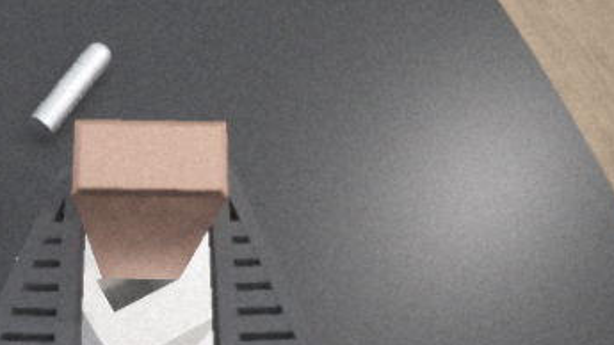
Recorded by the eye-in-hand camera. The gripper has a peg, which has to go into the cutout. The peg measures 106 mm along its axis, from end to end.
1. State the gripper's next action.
Tilt the peg's back end 12 deg away from the camera, pivoting on its tip. Roll it 30 deg counterclockwise, as seen from its back end. Move the peg 0.9 mm away from the camera. Then guide it straight in.
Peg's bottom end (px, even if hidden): [140, 259]
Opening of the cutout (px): [136, 279]
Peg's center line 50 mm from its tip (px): [143, 228]
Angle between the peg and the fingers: 70 deg
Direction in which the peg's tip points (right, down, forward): [0.01, 0.34, 0.94]
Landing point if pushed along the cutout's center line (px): [134, 282]
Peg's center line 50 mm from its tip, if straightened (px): [160, 182]
